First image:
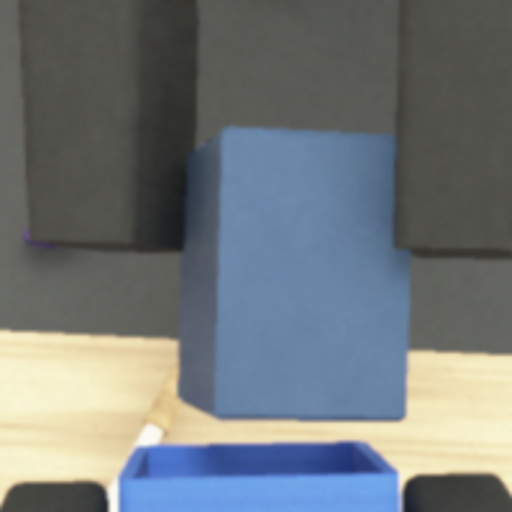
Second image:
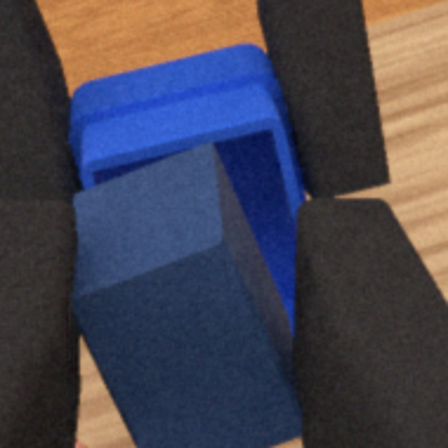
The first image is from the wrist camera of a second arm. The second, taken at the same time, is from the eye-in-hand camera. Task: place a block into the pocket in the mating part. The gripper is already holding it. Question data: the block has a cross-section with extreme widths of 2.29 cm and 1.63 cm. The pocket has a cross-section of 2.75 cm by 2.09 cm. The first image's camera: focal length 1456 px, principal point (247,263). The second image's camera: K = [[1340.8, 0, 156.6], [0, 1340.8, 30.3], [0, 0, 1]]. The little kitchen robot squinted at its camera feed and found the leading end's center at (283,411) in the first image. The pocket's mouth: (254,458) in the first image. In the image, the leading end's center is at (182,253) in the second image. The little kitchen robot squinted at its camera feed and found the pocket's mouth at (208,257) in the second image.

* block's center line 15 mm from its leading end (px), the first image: (287,245)
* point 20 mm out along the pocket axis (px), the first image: (250,242)
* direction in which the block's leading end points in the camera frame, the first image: [-0.03, 1.00, -0.03]
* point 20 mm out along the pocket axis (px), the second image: (225,345)
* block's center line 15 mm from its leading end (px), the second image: (186,320)
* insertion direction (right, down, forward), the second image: [-0.05, -0.28, 0.96]
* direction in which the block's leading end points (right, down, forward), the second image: [0.00, -0.29, 0.96]
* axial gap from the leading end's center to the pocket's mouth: 0.0045 m
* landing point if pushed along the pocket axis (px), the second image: (180,235)
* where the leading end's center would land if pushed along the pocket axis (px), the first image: (283,461)
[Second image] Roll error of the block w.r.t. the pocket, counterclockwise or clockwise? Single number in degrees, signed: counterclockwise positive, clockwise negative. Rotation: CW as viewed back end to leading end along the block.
9
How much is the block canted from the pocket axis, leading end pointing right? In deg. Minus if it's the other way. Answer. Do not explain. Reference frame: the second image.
3
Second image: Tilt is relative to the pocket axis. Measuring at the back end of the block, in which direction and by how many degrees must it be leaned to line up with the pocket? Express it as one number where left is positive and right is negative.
-3°
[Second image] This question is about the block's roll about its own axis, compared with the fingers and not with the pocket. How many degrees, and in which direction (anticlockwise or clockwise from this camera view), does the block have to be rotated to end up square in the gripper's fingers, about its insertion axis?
23°, clockwise
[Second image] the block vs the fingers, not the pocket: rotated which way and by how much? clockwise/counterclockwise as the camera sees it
counterclockwise, 23°
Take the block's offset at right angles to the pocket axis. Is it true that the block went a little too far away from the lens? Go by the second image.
No
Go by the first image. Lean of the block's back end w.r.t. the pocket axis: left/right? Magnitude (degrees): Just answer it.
3 degrees right
